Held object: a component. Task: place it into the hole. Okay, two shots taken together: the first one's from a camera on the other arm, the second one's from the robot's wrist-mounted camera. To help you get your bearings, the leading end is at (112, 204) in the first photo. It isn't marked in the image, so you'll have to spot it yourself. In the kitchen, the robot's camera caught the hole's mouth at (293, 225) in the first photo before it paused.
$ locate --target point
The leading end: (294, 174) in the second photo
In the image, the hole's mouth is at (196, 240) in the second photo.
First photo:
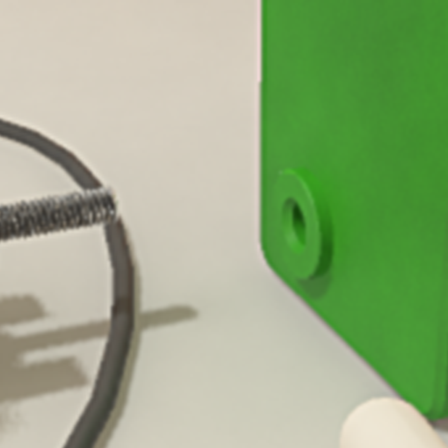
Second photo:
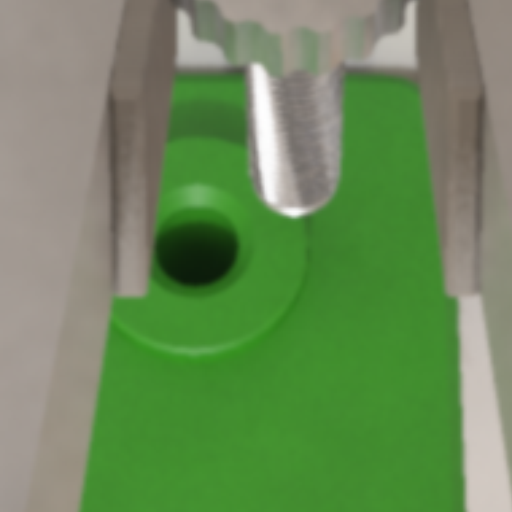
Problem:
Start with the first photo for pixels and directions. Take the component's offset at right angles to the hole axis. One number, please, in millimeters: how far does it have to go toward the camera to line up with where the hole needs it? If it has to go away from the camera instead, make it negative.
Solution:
+6.2 mm
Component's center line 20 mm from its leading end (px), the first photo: (18, 220)
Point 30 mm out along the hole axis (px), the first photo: (158, 250)
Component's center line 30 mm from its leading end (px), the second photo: (294, 27)
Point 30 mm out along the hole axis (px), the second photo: (184, 125)
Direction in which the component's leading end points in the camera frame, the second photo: [0.00, 0.54, 0.84]
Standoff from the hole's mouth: 36.2 mm
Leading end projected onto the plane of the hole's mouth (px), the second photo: (295, 308)
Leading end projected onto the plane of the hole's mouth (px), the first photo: (274, 176)
